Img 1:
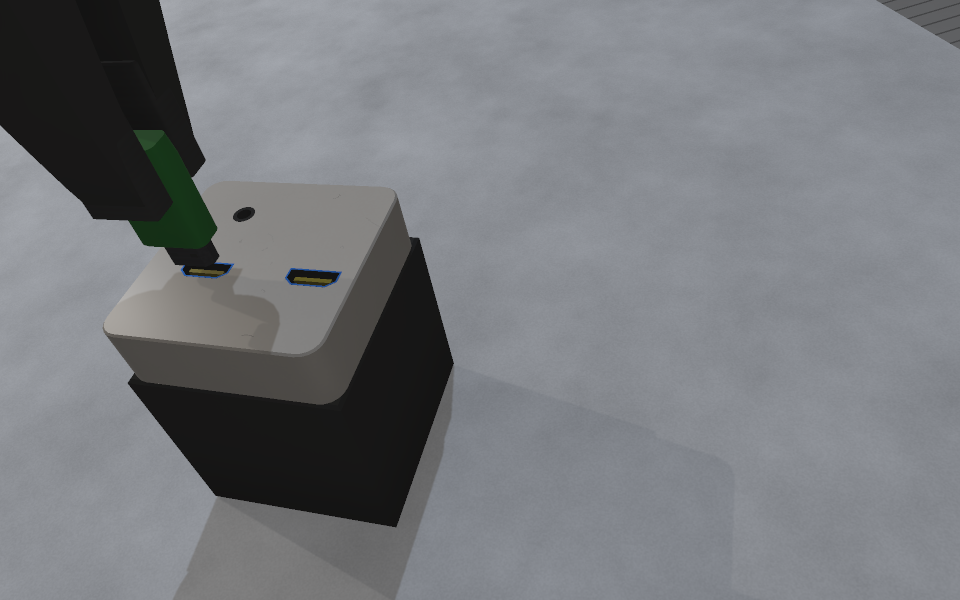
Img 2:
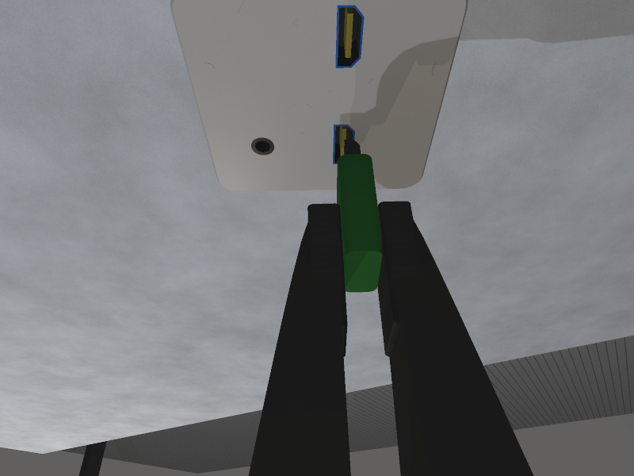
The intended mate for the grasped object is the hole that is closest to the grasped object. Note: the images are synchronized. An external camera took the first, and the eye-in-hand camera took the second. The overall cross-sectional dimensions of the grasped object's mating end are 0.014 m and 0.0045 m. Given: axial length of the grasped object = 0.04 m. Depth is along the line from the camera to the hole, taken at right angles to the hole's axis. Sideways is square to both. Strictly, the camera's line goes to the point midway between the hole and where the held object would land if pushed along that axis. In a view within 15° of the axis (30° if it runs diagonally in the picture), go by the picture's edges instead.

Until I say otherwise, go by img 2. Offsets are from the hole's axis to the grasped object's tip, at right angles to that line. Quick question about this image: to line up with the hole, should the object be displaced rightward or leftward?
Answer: It should be displaced leftward.

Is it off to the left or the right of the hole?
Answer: right

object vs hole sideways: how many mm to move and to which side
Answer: 2 mm, left
